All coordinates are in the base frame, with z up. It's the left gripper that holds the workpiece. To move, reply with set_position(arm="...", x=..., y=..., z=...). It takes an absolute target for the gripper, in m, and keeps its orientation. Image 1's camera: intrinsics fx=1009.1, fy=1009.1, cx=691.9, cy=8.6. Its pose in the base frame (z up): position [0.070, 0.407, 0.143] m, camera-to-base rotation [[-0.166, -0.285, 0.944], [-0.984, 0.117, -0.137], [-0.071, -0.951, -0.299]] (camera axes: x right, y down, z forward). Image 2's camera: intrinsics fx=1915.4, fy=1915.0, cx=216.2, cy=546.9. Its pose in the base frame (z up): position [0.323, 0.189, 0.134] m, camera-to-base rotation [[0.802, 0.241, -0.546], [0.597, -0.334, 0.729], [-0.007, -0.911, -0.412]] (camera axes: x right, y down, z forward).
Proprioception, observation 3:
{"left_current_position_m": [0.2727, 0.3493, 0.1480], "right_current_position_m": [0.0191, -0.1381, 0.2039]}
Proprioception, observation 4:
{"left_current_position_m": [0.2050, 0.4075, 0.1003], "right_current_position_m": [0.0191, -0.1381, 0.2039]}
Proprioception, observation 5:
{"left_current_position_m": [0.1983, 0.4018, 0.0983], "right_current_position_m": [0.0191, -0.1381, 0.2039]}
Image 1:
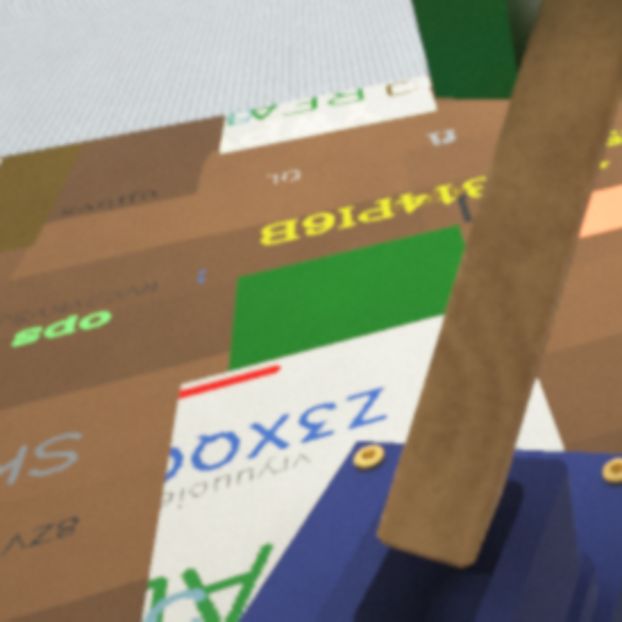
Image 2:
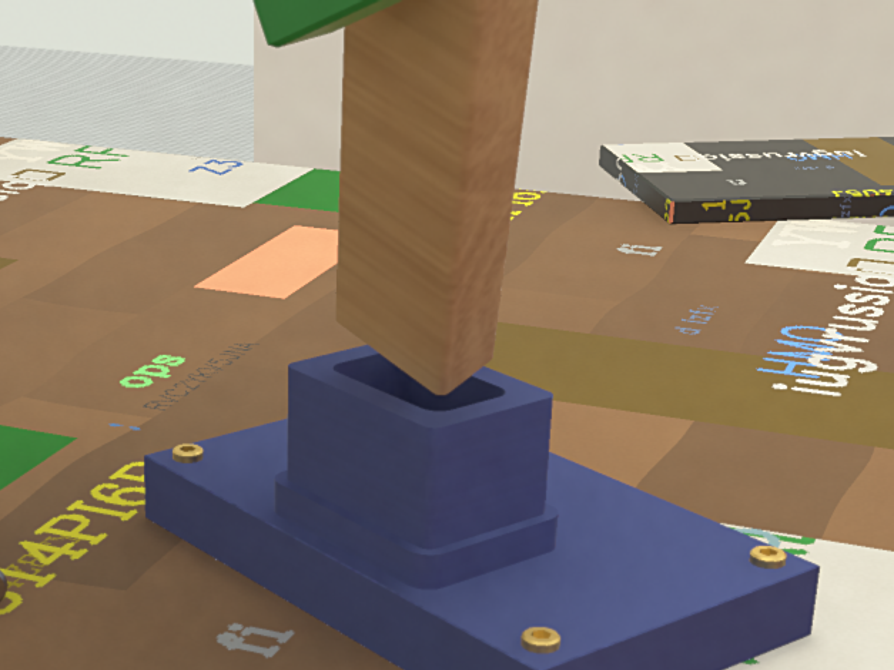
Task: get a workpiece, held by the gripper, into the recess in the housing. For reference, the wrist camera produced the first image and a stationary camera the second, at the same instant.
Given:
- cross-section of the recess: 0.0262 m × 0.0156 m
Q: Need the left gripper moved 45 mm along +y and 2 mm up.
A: set_position(arm="left", x=0.1983, y=0.4468, z=0.1003)
